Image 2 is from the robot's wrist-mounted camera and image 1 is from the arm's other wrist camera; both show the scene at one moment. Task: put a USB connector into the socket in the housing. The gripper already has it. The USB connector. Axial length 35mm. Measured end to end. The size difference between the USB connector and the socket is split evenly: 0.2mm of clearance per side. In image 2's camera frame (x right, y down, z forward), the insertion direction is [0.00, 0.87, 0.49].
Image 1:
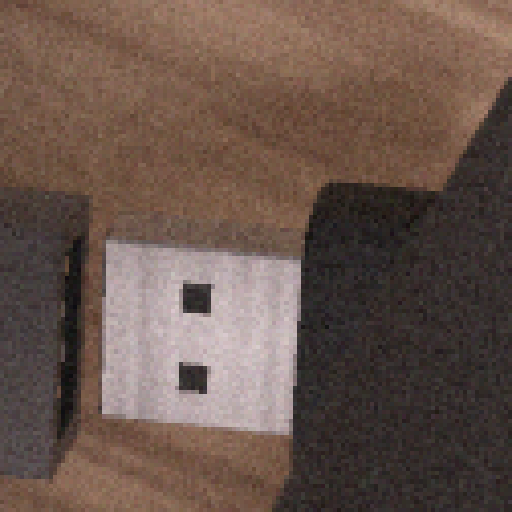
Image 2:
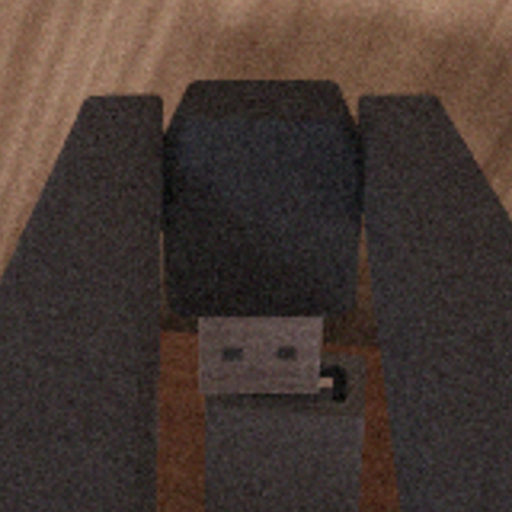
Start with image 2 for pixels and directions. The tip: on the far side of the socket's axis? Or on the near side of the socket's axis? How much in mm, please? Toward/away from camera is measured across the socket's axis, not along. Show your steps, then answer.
Image 2: tip at (257, 378), socket at (286, 380)
Image 1: tip at (108, 312), socket at (70, 336)
Let g be the gap along the axis, d the offset away from image 2's camera, and s the offset to the right in image 2
s ≈ -2.9 mm
In image 2 it looks 0.1 mm out along the axis: 0.7 g + 0.71 d + 0.01 s = 0.1
In image 1 it looks 2.0 mm out along the axis: 0.98 g + 0.17 d + 0.08 s = 2.0
Solving: g = 2.7 mm, d = -2.5 mm
=> 2.5 mm to the near side
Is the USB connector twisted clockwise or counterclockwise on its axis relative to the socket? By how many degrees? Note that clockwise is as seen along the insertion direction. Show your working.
Across its tip, its midline runs from (198, 378) to (317, 377)
Matched to the socket, that would run from (198, 373) to (317, 382)
So it's rolled about 6° counterclockwise
=> 6° counterclockwise
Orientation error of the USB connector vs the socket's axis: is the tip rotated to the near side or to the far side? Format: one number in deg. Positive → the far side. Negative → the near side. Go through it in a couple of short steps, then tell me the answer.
If it were straight, the USB connector would be seen about 45° from end-on
It's seen about 43° from end-on
Its rear end leans 45 - 43 = 2° to the near side, so its tip points to the far side
=> 2
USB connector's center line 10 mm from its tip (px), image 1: (272, 330)
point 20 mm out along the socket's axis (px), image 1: (391, 366)
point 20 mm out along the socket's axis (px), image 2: (291, 229)
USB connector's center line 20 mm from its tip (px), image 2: (261, 227)
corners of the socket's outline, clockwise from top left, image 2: (228, 358), (347, 367), (346, 403), (223, 393)
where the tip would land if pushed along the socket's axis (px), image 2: (257, 398)
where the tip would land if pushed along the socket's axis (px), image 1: (62, 308)
